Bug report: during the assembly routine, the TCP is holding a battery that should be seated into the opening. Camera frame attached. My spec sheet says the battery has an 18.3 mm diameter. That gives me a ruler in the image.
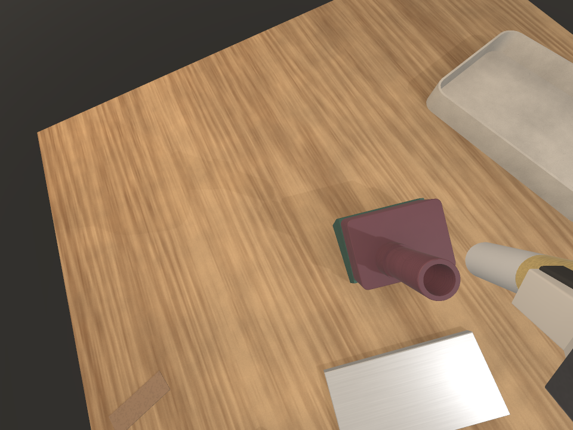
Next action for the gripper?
Tilt the battery's back end 4° up in the image and 4° away from the camera, pivoting on its tip. Shift the battery 18 mm down in the image and 5 mm toward the camera. Then slide it straight in.
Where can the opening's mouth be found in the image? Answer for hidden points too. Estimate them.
[439, 280]
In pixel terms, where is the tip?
[483, 259]
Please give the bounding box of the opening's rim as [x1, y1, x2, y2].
[423, 263, 455, 295]
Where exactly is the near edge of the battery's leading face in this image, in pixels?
[465, 253]
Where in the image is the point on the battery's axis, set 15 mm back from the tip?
[511, 268]
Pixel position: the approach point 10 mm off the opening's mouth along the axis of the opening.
[452, 285]
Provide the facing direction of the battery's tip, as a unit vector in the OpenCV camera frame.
[0.08, -0.05, 0.99]
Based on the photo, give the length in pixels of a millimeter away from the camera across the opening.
1.7
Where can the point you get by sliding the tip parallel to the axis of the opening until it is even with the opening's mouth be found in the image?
[457, 253]
